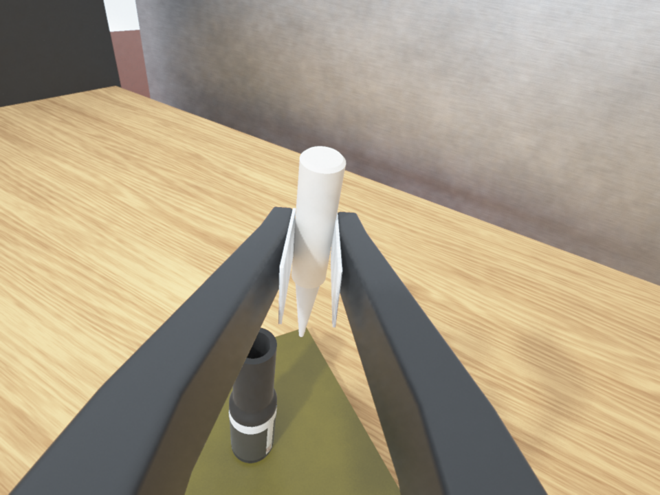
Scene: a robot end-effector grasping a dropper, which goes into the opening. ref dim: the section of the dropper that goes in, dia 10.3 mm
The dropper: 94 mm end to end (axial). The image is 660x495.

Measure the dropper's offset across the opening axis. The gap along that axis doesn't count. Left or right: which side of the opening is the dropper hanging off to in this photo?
right
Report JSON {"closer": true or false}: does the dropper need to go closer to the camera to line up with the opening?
{"closer": false}
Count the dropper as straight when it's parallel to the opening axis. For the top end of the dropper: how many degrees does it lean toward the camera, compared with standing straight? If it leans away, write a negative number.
+7°
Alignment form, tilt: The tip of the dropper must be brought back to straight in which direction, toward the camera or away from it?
The tip must be brought back 7° toward the camera.
